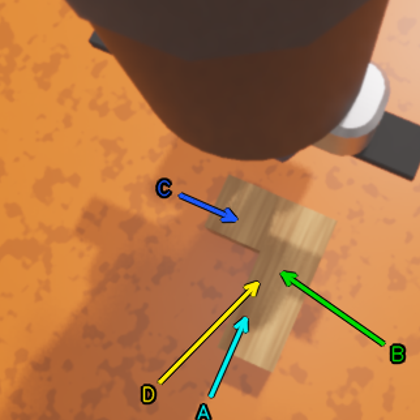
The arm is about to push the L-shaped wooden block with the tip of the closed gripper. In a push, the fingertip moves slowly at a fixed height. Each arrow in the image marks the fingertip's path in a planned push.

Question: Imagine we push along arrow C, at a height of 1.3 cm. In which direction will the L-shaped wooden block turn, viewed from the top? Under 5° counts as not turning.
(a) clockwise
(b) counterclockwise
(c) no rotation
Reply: a
